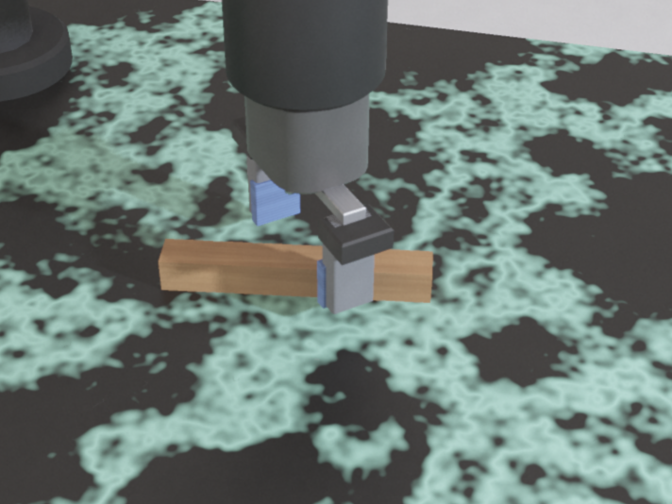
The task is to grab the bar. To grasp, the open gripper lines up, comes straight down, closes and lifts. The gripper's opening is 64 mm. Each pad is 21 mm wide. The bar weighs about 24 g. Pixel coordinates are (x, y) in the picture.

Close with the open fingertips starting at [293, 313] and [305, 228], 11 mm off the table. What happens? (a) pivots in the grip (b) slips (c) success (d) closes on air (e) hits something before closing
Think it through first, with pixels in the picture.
Way in: clear.
The fingers overlap it by 6 mm from their tips.
Width at the pads: 17 mm
Once gripped, the pads press on it head-on.
Weight: about 24 g
Center of mass: [296, 270], 2 mm horizontally from the middle of where it's gripped
The pads can hold that.
Answer: c
